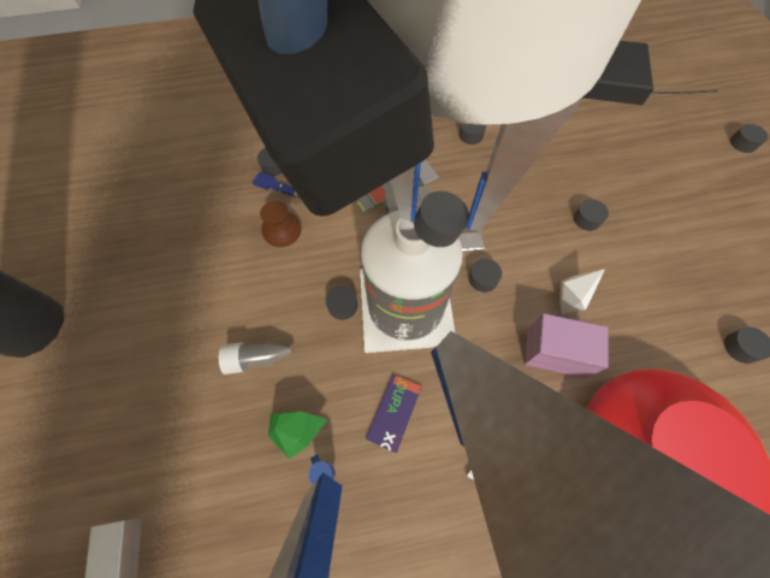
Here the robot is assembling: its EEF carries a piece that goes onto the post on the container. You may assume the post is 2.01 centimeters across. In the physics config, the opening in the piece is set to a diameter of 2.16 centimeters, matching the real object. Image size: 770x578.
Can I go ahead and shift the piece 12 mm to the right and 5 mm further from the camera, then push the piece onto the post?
Not yet. That move goes the wrong way. Swing the piece's back end 12° to the left, pivoting on its lower end. Shift the piece 12 mm to the left and 5 mm further from the camera. Then slide it straight on.
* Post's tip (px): x=414, y=227
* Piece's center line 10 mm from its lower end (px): x=443, y=215
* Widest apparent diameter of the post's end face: 36 px
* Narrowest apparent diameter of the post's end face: 30 px
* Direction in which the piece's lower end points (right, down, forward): [-0.19, 0.38, 0.90]
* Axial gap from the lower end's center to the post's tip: 11 mm
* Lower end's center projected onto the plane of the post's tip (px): x=434, y=238
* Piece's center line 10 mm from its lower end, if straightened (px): x=438, y=214
